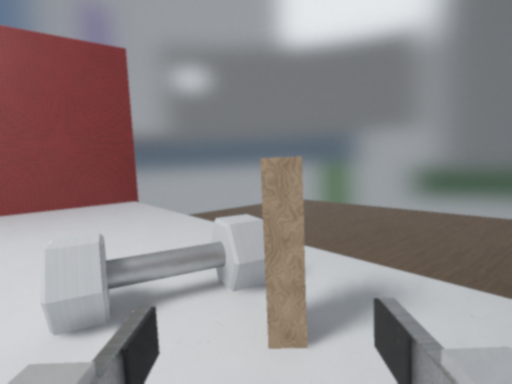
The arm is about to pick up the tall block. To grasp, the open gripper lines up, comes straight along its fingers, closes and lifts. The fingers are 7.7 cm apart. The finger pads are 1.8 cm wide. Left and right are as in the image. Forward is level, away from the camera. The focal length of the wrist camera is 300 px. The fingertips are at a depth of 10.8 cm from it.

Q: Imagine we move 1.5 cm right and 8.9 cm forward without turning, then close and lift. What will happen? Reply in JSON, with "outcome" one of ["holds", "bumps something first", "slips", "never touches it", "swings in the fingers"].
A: {"outcome": "holds"}

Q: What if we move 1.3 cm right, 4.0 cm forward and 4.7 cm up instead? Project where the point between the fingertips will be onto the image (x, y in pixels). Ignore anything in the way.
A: [285, 185]

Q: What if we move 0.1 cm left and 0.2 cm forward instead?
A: [262, 322]

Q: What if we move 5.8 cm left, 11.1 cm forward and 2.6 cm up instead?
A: [178, 210]

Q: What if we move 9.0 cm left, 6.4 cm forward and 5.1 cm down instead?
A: [112, 356]

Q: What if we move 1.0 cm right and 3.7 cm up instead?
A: [289, 224]

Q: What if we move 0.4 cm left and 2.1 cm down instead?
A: [256, 381]

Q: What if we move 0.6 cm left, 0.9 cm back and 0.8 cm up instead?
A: [246, 318]
